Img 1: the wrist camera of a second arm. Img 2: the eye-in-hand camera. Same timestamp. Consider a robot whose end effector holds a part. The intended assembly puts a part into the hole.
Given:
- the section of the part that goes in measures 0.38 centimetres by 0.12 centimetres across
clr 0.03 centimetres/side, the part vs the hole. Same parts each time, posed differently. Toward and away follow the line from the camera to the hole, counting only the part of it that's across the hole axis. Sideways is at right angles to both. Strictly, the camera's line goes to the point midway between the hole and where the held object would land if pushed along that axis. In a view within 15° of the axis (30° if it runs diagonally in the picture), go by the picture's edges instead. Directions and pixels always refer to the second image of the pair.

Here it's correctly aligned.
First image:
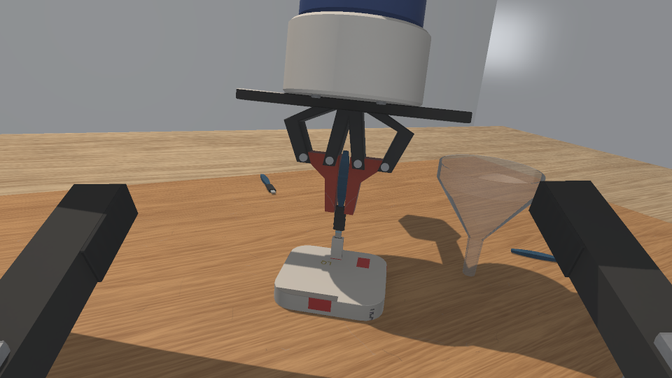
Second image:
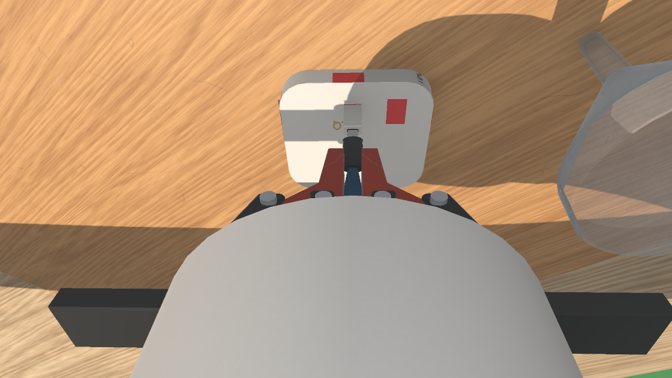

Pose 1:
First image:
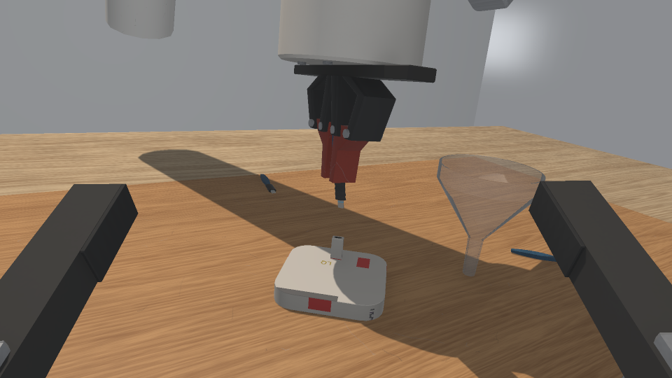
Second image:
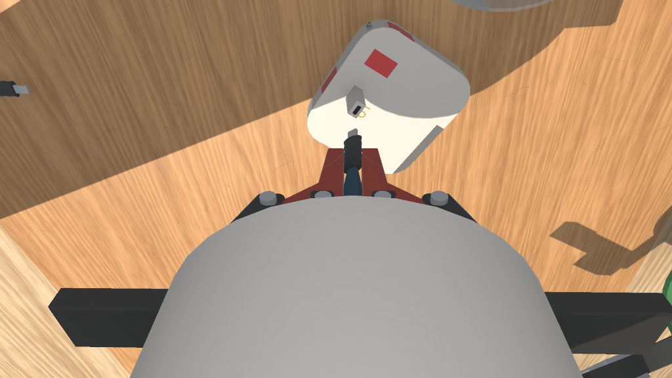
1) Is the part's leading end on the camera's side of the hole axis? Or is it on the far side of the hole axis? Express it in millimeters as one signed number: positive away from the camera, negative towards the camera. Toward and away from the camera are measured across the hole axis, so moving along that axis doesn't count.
-2
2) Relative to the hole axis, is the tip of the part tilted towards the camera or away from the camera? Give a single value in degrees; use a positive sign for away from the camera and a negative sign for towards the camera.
-6
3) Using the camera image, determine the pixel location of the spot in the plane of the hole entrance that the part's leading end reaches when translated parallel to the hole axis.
(349, 106)

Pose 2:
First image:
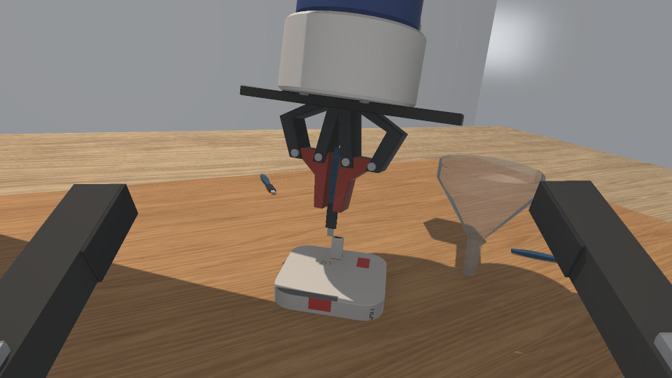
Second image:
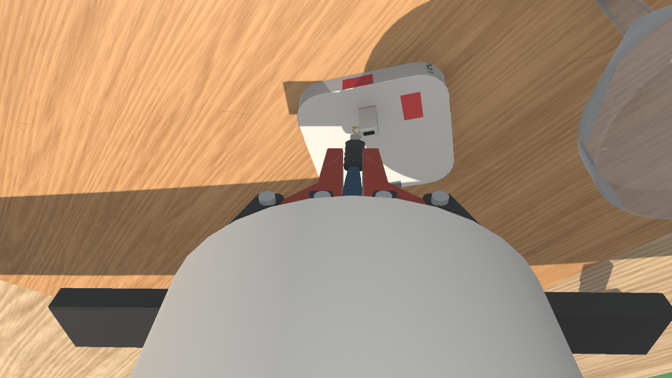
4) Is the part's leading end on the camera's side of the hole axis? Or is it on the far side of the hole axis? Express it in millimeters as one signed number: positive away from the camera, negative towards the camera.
1
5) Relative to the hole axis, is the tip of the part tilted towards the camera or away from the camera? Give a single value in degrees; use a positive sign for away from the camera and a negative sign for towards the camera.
7
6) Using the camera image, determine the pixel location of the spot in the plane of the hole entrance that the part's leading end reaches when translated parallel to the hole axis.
(355, 135)

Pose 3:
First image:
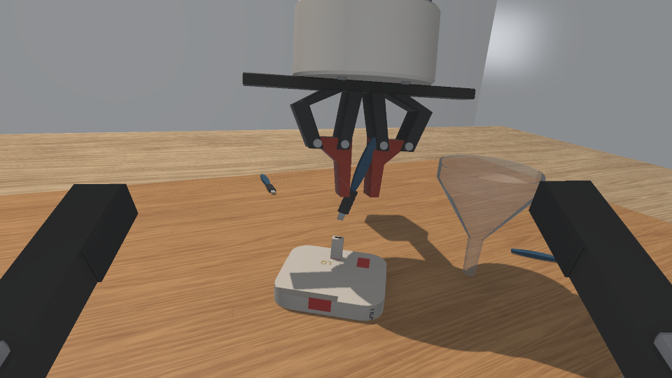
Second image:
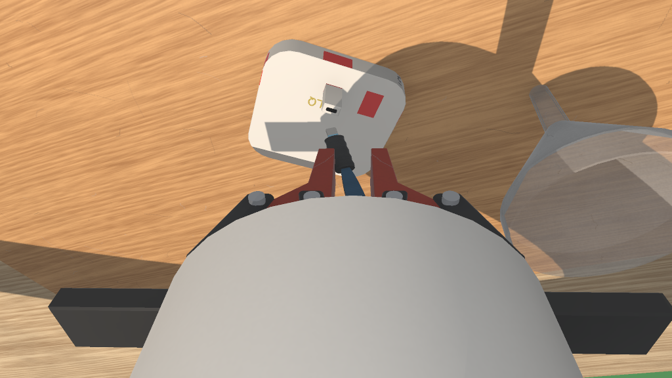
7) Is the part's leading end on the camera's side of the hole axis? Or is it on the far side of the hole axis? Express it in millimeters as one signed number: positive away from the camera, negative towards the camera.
0
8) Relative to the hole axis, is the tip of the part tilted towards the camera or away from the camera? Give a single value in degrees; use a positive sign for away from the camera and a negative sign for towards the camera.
-4
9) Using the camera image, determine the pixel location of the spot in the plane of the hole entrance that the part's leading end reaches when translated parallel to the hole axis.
(331, 110)

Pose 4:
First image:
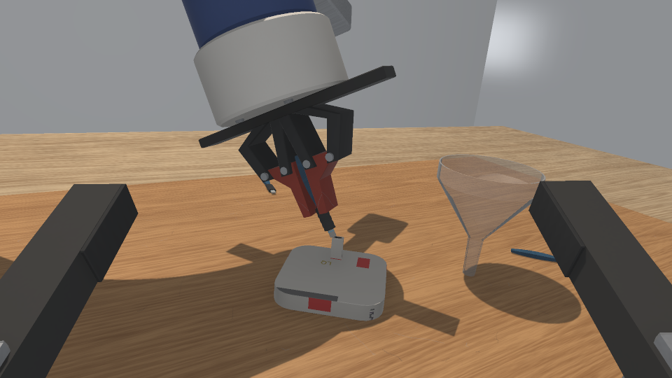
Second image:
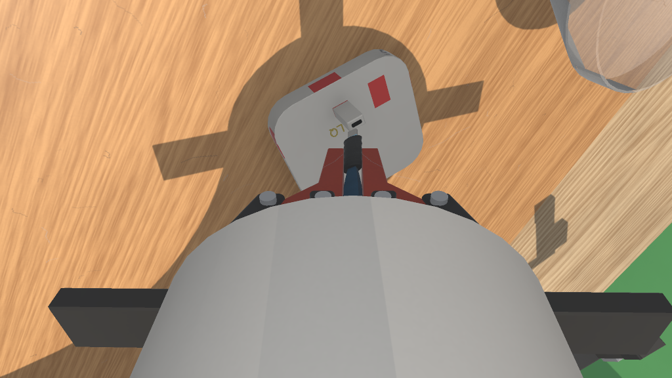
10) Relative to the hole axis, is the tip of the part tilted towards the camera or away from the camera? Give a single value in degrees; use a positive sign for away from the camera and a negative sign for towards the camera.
9
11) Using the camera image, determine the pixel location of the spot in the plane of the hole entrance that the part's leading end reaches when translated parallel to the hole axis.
(351, 129)
